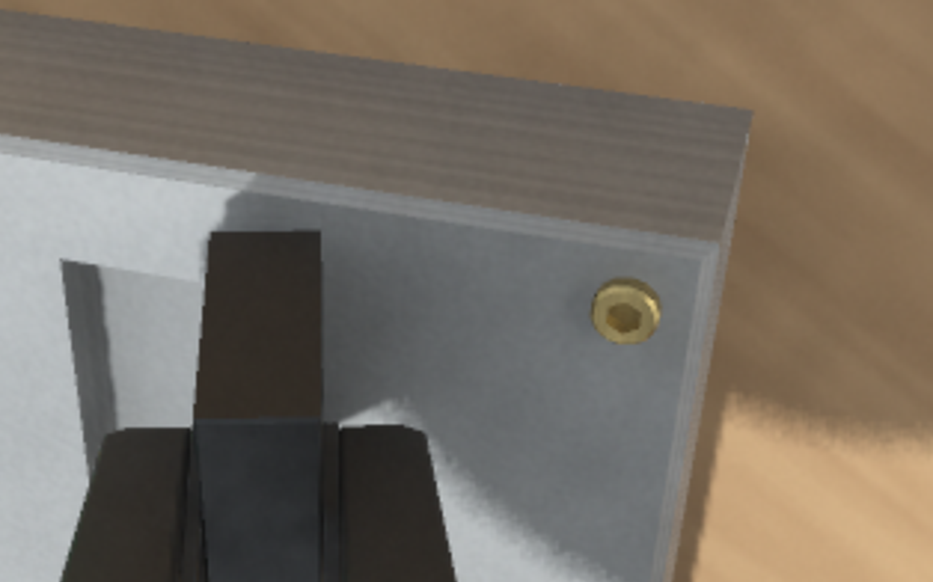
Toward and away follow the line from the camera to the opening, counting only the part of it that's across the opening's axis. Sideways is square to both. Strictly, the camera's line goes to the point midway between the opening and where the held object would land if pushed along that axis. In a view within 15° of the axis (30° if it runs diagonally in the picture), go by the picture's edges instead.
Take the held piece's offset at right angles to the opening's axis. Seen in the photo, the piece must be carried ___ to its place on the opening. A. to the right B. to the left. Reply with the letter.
B

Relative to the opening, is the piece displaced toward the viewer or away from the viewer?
Toward the viewer

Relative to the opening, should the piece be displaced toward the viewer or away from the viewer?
Away from the viewer

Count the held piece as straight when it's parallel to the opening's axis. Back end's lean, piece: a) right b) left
a

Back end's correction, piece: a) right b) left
b

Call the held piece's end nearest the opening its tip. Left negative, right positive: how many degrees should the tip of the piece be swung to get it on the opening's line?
15.6°
